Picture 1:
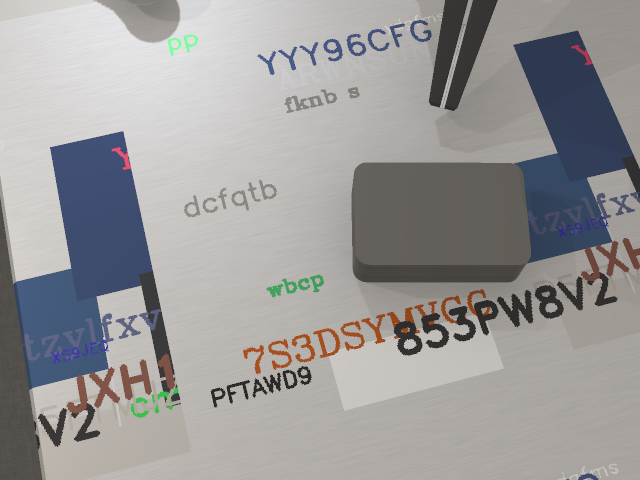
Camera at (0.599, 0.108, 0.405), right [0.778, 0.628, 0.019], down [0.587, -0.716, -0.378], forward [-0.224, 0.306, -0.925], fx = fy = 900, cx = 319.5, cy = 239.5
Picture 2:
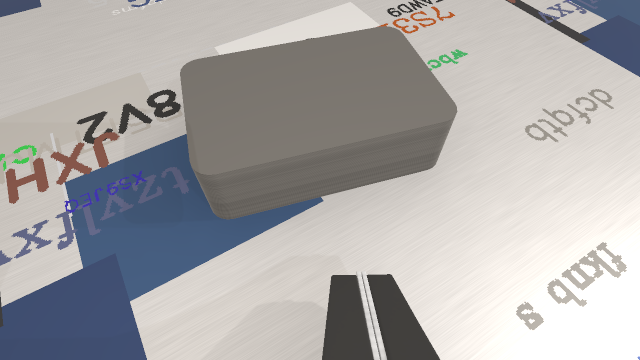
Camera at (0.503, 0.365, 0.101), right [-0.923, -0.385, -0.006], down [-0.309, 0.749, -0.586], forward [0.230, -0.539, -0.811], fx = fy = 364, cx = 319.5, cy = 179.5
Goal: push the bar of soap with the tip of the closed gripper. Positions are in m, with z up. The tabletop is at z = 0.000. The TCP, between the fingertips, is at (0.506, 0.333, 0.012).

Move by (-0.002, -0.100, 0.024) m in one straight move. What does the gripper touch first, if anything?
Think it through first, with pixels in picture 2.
Path of the gripper's tip: (360, 292) to (467, 1)
Height above the table: 0.012 m to 0.036 m
After 0.048 m, a finger hits the bar of soap at (398, 132).
Answer: The bar of soap

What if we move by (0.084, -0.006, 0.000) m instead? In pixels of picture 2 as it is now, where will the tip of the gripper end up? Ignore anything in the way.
(108, 171)

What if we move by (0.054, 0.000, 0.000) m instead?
(178, 219)

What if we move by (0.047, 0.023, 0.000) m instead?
(144, 302)
